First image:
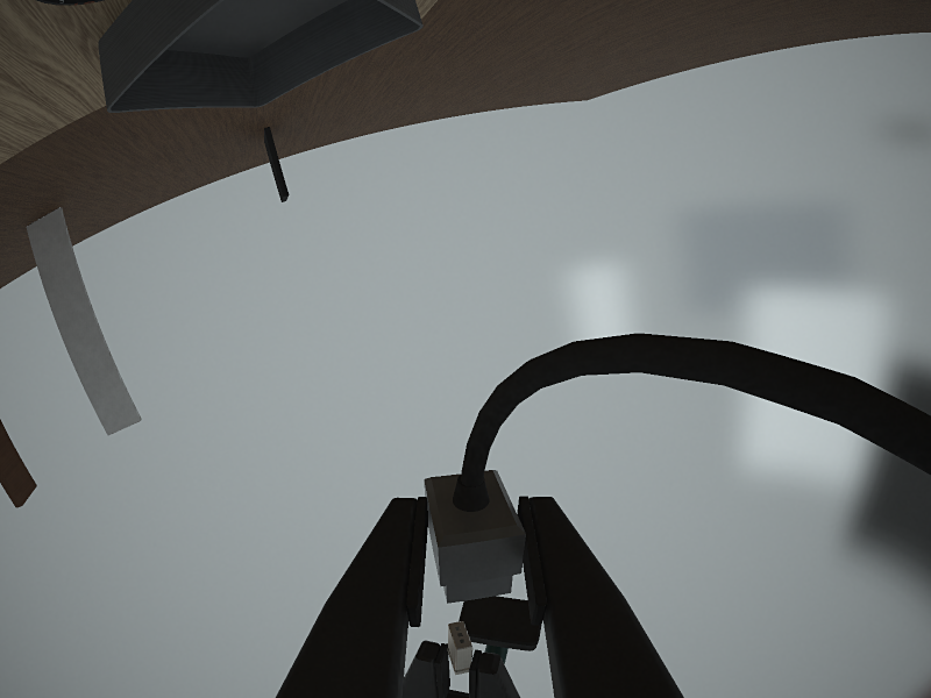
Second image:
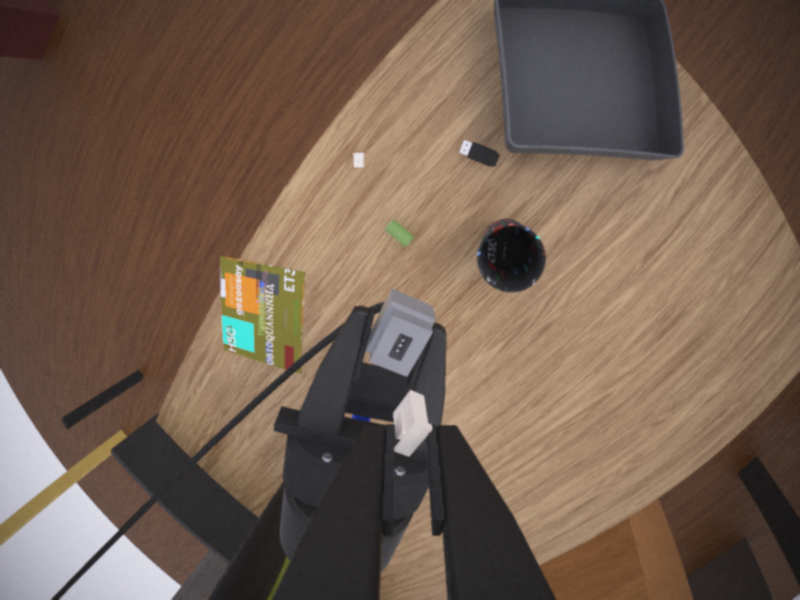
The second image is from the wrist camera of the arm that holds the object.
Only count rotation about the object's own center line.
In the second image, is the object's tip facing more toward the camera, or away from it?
Away
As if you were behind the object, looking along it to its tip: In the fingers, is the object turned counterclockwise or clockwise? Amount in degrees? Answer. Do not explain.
Clockwise, 30°
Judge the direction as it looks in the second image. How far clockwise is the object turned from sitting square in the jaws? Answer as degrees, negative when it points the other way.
30
